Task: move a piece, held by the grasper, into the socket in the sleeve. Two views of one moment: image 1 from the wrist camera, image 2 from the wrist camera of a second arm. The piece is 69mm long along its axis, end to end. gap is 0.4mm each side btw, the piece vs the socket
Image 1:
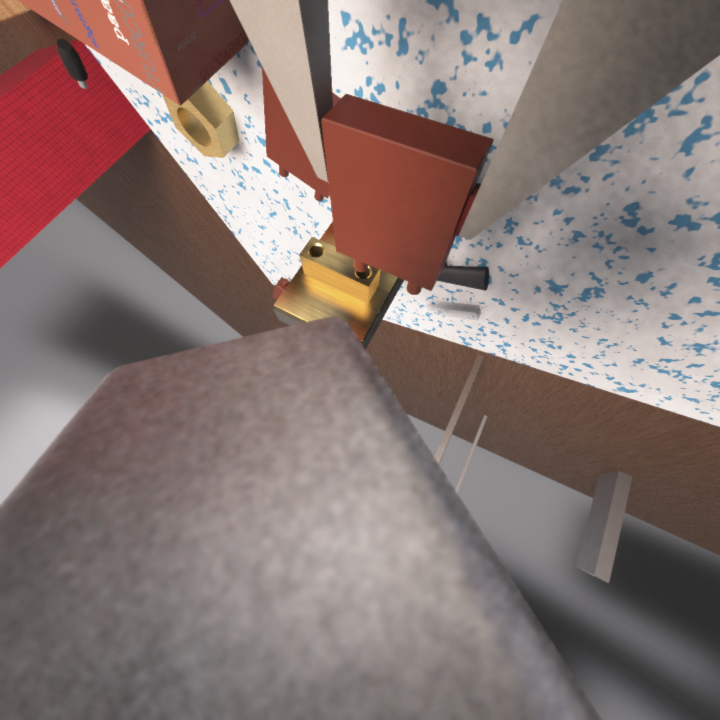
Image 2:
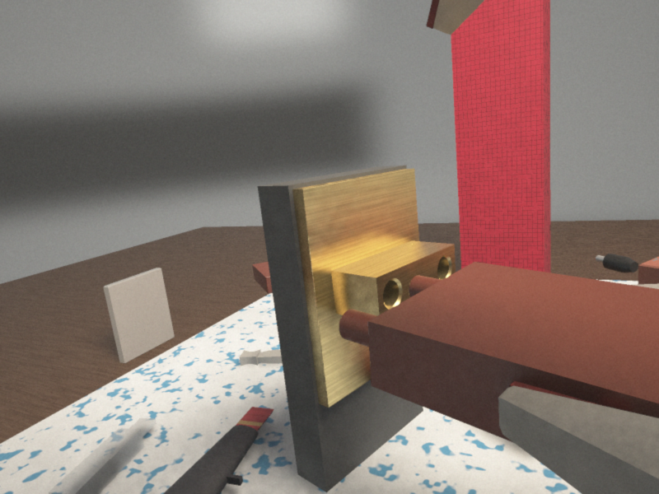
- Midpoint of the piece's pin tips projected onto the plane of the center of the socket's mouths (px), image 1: [385, 287]

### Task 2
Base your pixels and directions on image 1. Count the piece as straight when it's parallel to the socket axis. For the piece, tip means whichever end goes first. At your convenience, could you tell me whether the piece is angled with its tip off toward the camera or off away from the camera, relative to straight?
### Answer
Toward

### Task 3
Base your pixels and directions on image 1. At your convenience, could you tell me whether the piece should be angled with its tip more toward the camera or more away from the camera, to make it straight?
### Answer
Away
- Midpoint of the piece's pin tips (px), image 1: [386, 278]
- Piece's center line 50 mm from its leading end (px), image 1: [398, 187]
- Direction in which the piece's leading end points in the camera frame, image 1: [0.01, 0.37, 0.93]
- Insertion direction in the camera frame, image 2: [-0.72, -0.08, 0.69]
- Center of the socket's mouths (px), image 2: [420, 280]
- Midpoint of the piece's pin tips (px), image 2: [383, 304]
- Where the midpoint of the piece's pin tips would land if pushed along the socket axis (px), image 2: [359, 299]
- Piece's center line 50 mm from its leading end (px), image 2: [593, 355]

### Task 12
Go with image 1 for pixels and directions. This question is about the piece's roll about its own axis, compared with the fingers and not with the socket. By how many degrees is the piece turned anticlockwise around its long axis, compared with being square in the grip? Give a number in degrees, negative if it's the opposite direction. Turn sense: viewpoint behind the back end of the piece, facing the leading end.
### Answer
0
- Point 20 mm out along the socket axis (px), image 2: [478, 288]

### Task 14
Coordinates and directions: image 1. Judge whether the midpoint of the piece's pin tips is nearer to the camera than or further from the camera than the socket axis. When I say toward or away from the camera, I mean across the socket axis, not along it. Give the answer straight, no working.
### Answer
Nearer

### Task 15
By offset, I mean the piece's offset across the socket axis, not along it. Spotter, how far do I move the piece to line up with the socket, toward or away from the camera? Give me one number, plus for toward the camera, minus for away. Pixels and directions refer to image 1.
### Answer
-16.7 mm
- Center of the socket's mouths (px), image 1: [339, 260]
